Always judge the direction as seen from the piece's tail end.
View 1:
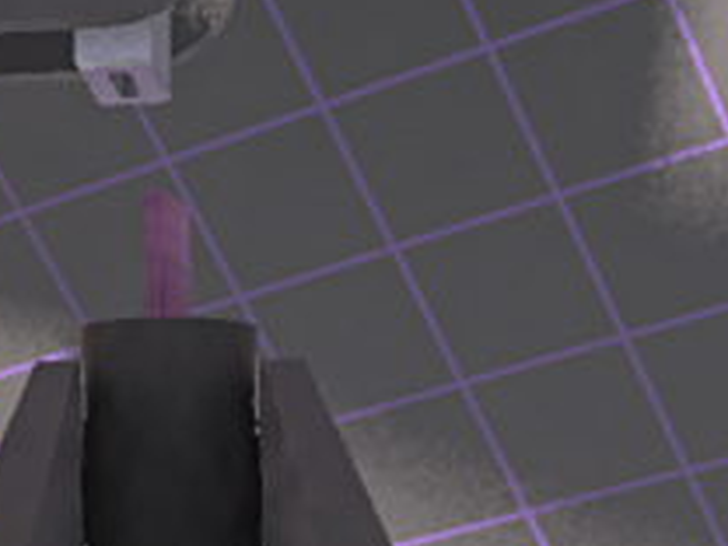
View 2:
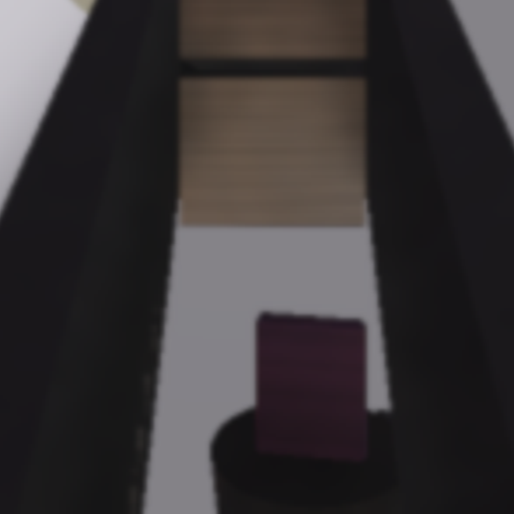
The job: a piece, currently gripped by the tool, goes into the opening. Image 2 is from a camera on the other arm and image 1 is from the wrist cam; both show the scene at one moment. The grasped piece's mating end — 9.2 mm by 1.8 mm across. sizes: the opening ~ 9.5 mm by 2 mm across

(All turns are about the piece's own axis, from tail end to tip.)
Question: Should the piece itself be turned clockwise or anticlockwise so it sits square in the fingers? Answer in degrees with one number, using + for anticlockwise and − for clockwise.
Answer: -15
